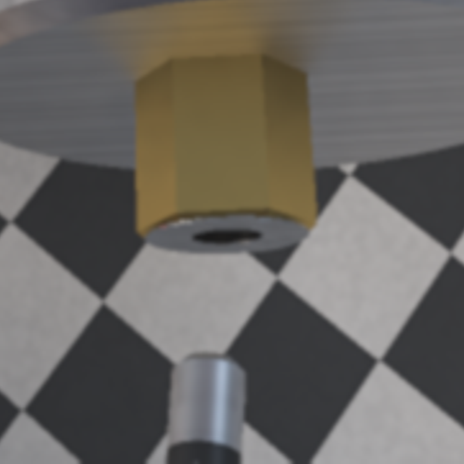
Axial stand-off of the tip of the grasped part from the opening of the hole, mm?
7.4 mm
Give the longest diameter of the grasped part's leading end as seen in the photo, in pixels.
50
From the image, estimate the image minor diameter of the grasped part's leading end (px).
21
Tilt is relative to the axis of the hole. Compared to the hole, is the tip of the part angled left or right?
Right.
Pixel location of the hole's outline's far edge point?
[227, 243]
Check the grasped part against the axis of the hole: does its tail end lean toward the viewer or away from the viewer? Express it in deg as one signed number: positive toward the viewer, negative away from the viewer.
13.5
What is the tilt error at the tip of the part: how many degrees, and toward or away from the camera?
13.5° away from the camera
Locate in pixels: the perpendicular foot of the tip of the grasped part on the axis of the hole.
[233, 386]
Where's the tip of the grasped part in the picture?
[209, 362]
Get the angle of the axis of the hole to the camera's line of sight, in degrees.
78.4
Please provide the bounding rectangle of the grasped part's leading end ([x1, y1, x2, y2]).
[184, 351, 234, 372]
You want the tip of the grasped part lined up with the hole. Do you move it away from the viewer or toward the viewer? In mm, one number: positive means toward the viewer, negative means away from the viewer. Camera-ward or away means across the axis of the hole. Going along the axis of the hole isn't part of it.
-7.9
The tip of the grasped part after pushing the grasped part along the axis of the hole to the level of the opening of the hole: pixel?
[204, 202]
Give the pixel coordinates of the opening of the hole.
[227, 235]
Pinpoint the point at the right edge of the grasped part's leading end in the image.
[234, 364]
